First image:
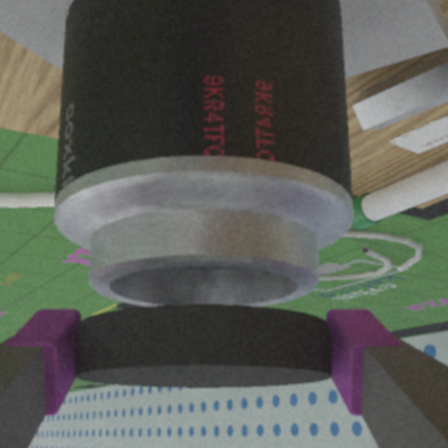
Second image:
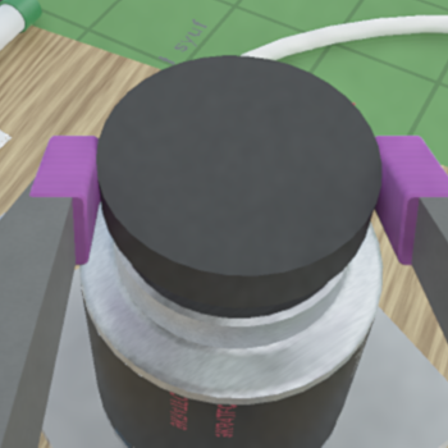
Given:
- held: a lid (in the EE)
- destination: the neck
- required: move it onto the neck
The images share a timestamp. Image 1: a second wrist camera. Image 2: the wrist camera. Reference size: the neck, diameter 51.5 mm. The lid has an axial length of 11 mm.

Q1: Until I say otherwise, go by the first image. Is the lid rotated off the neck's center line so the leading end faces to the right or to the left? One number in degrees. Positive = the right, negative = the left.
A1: 0.0
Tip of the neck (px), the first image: (203, 289)
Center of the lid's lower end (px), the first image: (203, 328)
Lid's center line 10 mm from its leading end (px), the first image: (203, 373)
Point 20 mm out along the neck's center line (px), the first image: (203, 379)
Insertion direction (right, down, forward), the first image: [0.00, -0.97, 0.26]
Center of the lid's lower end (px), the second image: (235, 187)
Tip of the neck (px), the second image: (233, 212)
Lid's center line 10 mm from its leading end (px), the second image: (237, 155)
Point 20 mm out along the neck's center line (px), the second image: (238, 151)
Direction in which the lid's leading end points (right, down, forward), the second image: [0.00, 0.69, 0.72]
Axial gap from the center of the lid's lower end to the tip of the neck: 8.8 mm
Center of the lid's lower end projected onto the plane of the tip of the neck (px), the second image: (233, 212)
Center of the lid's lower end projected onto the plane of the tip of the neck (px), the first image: (203, 289)

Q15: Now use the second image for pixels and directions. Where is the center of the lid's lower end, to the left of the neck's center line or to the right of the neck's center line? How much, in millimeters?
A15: 0.0 mm
